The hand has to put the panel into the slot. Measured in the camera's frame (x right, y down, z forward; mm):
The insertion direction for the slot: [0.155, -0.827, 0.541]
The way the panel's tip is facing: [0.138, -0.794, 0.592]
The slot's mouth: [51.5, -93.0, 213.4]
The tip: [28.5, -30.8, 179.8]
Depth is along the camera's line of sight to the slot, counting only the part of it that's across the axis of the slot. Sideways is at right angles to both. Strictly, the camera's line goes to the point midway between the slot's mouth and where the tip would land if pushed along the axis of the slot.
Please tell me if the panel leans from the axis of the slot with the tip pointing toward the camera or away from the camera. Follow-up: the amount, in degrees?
Away, 3°
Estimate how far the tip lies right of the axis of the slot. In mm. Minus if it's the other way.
-12.4
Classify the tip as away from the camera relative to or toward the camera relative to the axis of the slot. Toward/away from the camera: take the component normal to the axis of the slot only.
Away
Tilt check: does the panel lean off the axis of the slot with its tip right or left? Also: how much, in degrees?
Left, 1°
